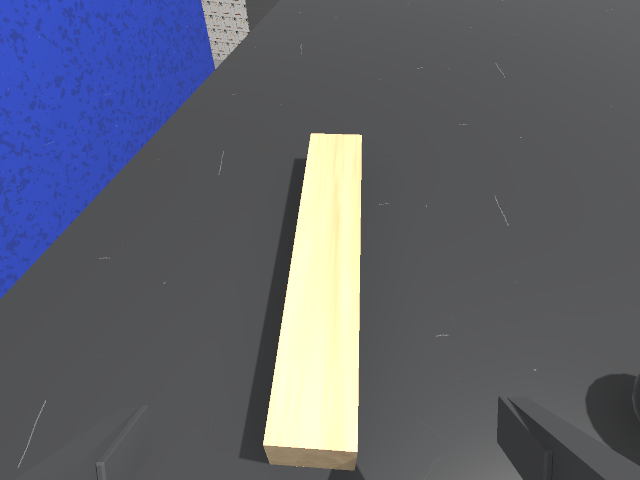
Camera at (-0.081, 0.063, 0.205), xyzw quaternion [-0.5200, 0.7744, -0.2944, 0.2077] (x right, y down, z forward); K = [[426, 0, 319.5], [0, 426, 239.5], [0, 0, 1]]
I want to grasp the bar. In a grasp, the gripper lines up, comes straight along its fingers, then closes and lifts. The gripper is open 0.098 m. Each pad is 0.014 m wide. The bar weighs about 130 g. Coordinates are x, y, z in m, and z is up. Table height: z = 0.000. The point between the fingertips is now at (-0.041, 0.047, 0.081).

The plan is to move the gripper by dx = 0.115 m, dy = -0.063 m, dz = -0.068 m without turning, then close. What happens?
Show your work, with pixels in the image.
Open fingertips: (267, 243) and (429, 239)
Their height above the table: 0.013 m
Way in: clear.
The fingers overlap it by 0.030 m from their tips.
Width at the pads: 0.037 m
Once gripped, the pads press on it head-on.
Weight: about 130 g
Center of mass: (327, 259)
The pads can hold that.
Answer: It's held firmly, and lifts cleanly.

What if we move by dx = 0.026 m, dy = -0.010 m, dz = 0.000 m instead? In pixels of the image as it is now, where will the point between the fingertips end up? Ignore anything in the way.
(322, 335)

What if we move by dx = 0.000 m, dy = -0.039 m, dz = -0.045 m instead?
(420, 424)

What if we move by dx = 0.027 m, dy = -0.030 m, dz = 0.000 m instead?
(374, 311)

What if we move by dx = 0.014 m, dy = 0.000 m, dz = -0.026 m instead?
(309, 410)

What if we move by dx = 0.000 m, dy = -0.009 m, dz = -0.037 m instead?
(349, 449)

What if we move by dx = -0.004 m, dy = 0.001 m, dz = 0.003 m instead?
(324, 435)
